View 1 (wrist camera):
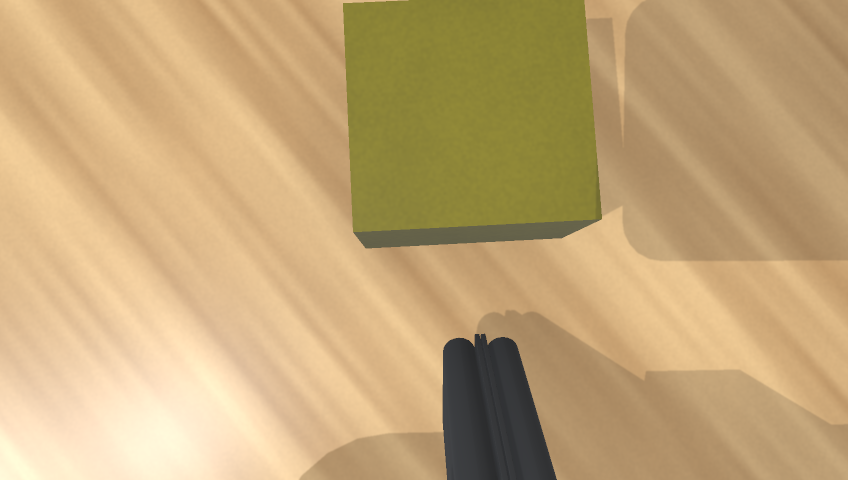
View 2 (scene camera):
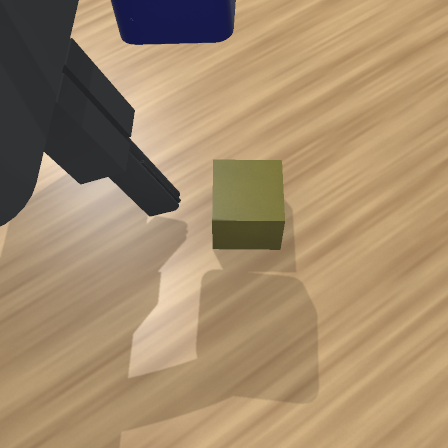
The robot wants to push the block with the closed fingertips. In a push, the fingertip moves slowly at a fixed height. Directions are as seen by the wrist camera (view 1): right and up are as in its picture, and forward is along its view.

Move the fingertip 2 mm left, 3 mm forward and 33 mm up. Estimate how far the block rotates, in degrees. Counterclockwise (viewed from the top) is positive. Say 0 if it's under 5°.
0

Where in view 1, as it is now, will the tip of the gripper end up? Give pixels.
(465, 170)
